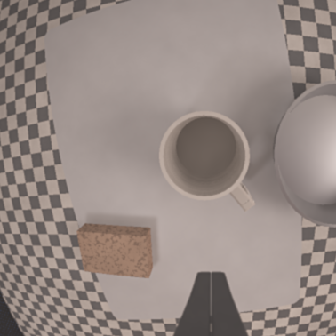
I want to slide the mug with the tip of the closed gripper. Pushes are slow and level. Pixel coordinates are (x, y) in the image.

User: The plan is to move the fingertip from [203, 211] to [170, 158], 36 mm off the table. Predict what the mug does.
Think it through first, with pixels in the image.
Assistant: In the image, it goes mostly up.
The center of mass is at [209, 154].
The push's line passes left of the center of mass.
Pushing up, left of the center of mass, turns it clockwise.
Answer: It slides, and turns clockwise by about 35° (seen from above).
